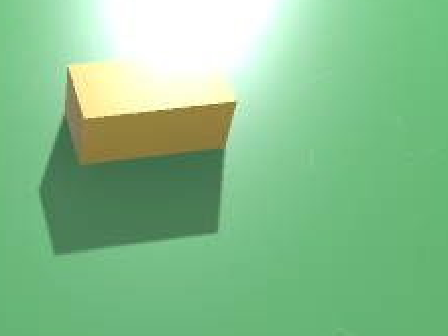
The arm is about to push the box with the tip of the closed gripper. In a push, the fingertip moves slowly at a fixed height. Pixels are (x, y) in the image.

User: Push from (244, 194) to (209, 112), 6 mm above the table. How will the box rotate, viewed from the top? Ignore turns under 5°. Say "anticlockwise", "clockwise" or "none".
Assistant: anticlockwise
